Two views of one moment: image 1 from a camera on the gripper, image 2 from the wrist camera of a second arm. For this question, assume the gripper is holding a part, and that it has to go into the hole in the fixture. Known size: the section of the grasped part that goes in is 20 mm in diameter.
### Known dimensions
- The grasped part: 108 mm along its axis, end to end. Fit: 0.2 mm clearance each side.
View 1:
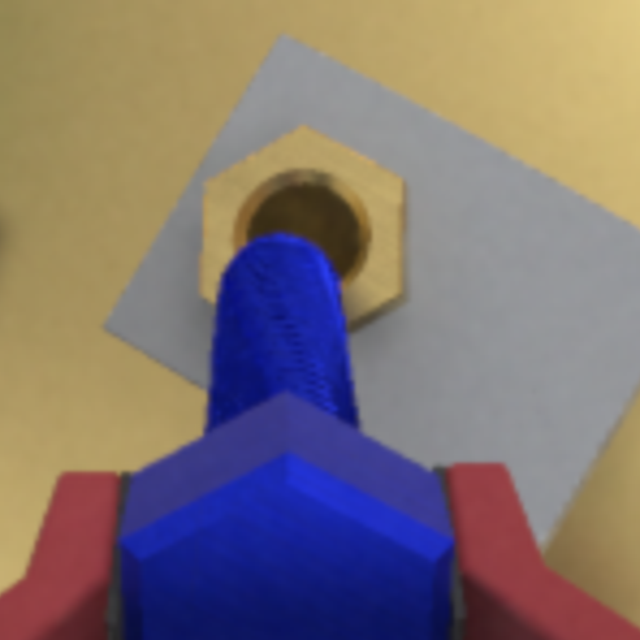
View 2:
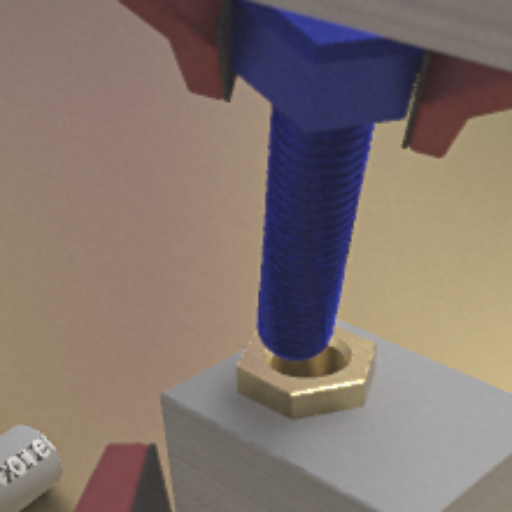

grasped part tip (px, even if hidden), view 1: (279, 291)
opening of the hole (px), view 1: (301, 237)
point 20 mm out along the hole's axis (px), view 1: (277, 211)
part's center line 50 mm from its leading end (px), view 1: (281, 406)
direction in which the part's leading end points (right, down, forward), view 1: [0.01, -0.44, 0.90]
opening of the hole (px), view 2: (307, 354)
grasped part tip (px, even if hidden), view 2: (294, 329)
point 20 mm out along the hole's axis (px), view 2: (306, 289)
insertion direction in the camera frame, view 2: [-0.03, 0.79, 0.61]
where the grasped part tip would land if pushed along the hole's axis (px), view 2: (296, 377)
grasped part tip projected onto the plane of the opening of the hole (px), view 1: (296, 305)
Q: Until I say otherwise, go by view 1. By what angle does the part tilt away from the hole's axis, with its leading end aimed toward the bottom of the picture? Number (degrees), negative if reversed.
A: -27
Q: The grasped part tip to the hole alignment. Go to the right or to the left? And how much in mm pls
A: right, 0.9 mm
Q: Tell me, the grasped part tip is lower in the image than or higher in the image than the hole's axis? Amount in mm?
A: lower, 12.0 mm
